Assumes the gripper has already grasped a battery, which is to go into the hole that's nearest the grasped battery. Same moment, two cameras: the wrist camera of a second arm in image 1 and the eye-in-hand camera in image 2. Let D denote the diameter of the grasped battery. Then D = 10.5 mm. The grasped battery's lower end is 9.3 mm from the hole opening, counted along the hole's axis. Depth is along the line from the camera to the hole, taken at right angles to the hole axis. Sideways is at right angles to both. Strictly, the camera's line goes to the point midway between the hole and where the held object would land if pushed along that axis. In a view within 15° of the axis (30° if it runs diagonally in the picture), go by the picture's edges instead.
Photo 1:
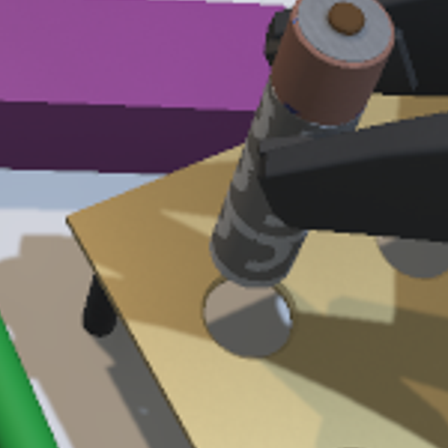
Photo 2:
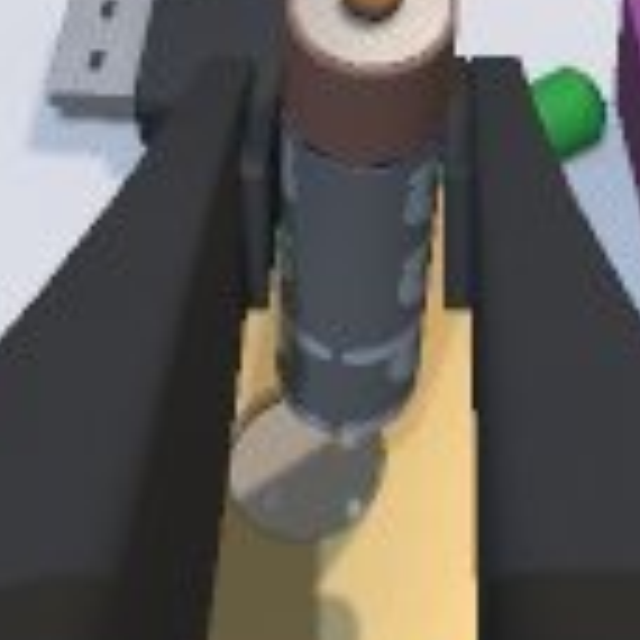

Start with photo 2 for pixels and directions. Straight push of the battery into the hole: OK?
No. Tilt the battery's back end 4 degrees to the left, pivoting on its leading end. Move the battery 3.7 mm to the left and 1.7 mm toward the viewer. Then slide it straight in.
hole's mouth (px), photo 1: (250, 313)
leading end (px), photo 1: (251, 252)
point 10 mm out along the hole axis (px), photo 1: (267, 278)
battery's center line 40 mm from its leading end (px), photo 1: (334, 48)
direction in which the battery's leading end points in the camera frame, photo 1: [-0.03, 0.48, 0.87]
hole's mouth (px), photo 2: (303, 459)
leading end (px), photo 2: (347, 369)
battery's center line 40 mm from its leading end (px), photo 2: (369, 39)
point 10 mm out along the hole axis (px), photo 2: (297, 392)
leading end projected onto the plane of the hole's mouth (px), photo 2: (350, 431)
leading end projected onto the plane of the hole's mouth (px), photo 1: (235, 285)
